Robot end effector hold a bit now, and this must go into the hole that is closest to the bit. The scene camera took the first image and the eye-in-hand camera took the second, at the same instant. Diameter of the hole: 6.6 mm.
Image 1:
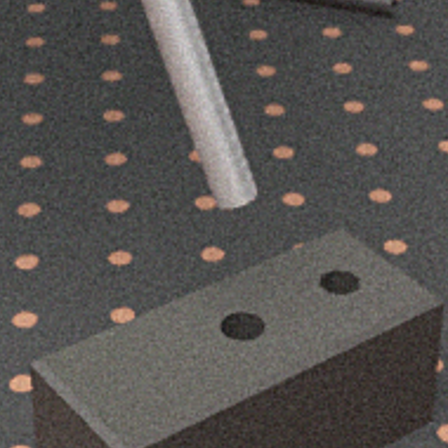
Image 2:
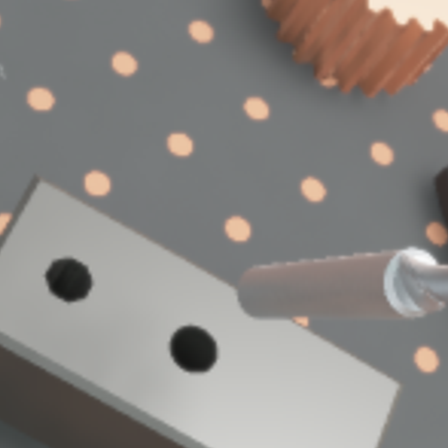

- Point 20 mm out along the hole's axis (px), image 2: (253, 288)
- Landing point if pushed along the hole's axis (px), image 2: (194, 356)
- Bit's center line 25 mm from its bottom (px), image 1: (178, 37)
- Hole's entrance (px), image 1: (242, 326)
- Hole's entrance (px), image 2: (193, 349)
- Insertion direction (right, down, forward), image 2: [-0.18, 0.35, 0.92]
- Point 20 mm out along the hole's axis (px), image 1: (244, 211)
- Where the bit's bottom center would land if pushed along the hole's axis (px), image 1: (236, 324)
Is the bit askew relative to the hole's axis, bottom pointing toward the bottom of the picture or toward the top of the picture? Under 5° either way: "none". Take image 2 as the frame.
Up
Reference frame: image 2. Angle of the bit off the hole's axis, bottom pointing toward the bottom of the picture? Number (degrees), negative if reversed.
-21
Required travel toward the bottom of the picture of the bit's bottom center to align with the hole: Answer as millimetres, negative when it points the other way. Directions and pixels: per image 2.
-1.0
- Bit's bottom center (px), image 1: (238, 201)
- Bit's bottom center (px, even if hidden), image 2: (259, 292)
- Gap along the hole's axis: 21.3 mm
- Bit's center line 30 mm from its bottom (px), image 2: (390, 284)
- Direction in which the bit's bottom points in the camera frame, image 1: [0.32, 0.87, 0.37]
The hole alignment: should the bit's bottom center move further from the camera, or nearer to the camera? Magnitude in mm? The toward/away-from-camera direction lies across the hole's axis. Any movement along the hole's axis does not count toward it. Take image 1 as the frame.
Nearer, 0.4 mm
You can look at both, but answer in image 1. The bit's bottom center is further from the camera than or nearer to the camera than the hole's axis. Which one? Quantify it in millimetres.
Further, 0.4 mm
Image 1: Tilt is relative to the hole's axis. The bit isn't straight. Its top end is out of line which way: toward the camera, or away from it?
away
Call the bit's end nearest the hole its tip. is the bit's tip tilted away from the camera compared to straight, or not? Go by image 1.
no
